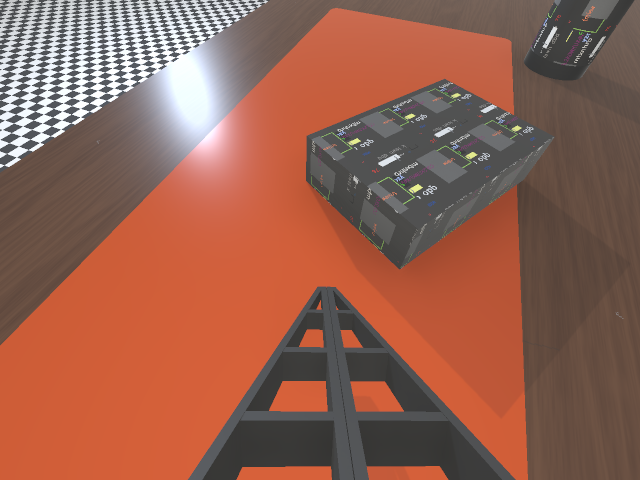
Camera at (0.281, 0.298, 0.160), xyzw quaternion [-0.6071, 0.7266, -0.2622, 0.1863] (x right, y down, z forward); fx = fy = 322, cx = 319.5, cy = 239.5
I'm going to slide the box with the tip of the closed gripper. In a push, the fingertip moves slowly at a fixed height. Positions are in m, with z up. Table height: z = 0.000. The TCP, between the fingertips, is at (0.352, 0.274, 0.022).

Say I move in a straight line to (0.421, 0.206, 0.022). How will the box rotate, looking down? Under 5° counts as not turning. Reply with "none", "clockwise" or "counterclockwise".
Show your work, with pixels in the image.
The push goes from (326, 291) to (408, 180).
In the image, it goes mostly up.
The center of mass is at (425, 159).
The push's line passes through the center of mass.
Pushing up, through the center of mass, slides it with almost no turn.
Answer: none

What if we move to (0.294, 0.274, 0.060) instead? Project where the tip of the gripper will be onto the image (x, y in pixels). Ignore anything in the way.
(377, 405)
